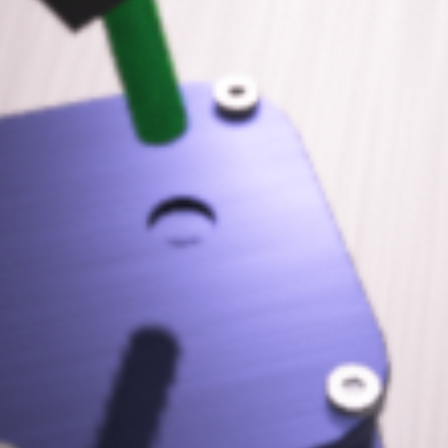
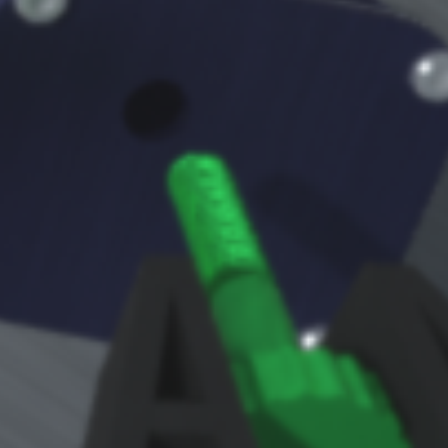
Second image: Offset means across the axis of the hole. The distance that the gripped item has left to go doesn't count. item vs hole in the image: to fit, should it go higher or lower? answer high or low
high
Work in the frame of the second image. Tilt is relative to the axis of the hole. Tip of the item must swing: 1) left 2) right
1
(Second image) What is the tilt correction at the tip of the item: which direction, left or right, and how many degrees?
Left, 5°
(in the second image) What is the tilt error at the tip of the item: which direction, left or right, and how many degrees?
Right, 5°
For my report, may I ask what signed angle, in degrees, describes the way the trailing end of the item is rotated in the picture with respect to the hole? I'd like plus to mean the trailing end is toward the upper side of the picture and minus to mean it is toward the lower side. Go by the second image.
-8°
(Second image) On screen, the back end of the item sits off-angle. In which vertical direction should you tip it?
Up
